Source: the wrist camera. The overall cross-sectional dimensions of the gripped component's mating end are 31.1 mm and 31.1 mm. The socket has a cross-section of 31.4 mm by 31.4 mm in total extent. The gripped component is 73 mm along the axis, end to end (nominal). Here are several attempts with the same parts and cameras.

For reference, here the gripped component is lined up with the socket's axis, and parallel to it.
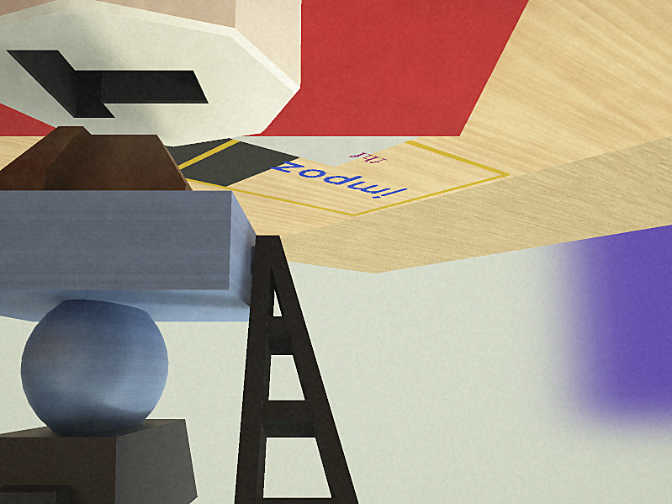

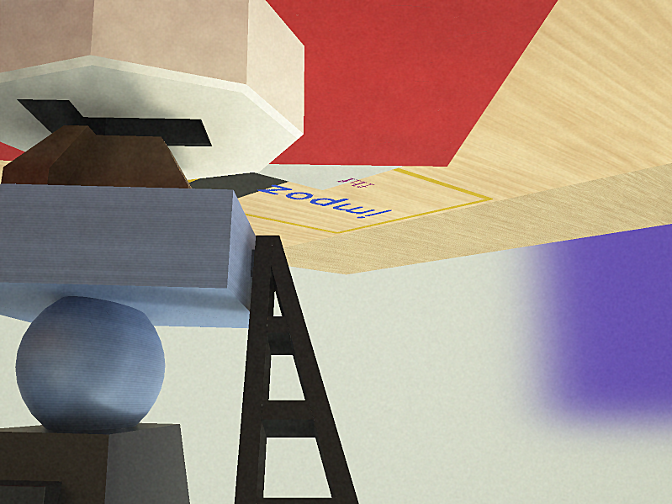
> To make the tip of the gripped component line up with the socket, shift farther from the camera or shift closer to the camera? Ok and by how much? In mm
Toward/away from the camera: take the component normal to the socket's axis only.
Farther, 2.7 mm

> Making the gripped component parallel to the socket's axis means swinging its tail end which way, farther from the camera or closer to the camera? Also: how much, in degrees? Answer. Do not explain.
Farther, 1°

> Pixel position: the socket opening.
[128, 132]

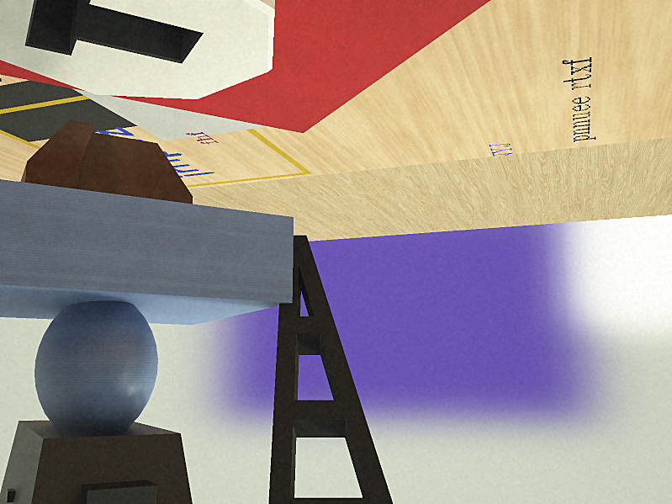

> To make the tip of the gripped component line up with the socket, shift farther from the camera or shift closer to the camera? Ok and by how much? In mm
0.0 mm

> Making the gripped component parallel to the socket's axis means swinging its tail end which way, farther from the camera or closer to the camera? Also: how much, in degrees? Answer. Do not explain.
0°

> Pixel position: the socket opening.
[116, 30]

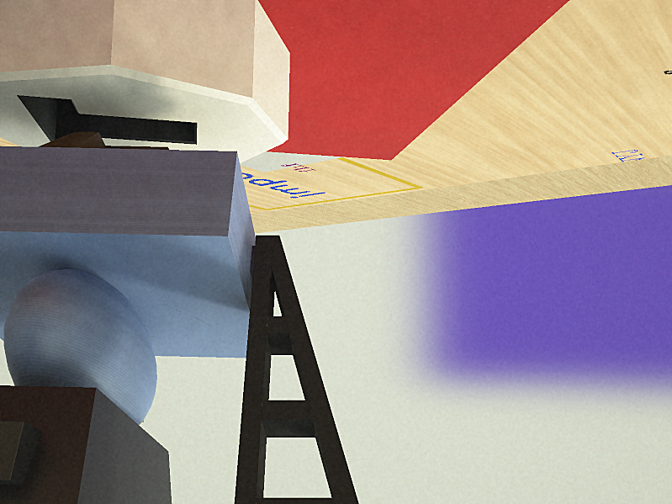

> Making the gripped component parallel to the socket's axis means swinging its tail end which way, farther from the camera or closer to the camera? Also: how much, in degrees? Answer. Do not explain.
Farther, 19°

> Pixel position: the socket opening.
[118, 128]

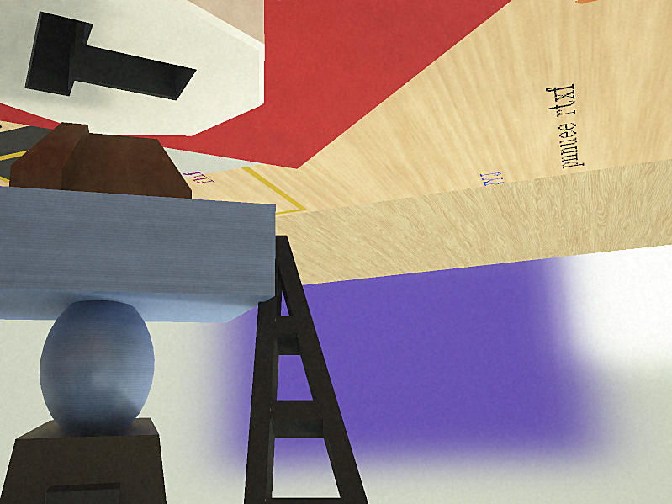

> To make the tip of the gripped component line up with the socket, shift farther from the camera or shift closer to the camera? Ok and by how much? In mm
Farther, 6.0 mm

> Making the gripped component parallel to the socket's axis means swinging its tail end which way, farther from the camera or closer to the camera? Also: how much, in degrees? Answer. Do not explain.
Closer, 4°

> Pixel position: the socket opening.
[112, 70]

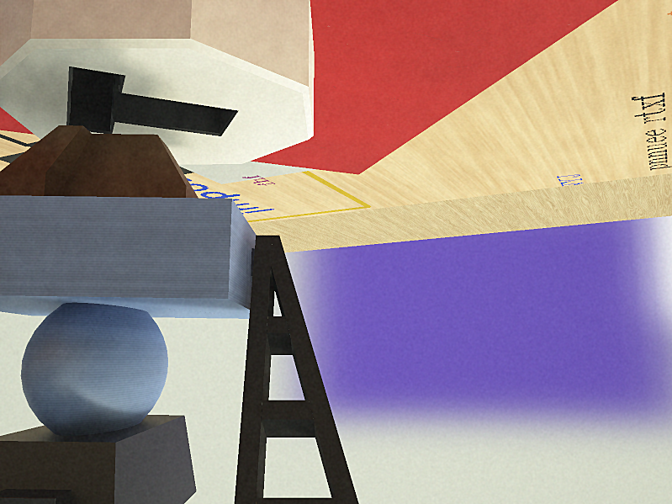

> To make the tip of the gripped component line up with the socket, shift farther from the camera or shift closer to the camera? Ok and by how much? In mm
Farther, 0.3 mm

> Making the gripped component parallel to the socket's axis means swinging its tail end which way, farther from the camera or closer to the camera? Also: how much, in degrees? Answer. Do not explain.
Closer, 2°

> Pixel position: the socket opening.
[152, 113]

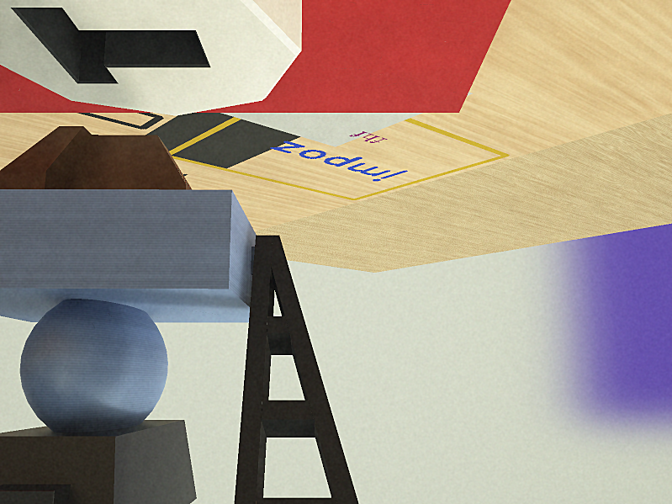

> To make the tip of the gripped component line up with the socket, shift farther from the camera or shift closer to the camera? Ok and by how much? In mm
Closer, 0.1 mm

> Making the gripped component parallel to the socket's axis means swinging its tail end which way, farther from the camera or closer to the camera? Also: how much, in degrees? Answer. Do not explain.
0°

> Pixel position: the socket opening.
[125, 50]

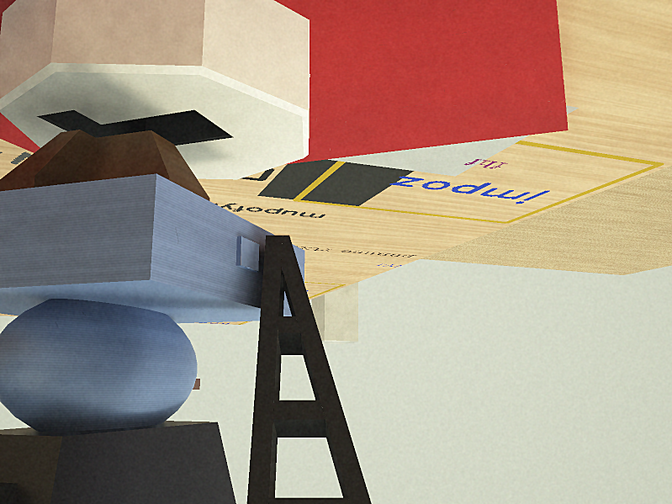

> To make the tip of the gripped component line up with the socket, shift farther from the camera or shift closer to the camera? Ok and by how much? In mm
Farther, 9.3 mm

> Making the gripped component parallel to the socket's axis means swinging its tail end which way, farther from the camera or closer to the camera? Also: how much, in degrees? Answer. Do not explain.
0°

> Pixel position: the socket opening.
[150, 133]
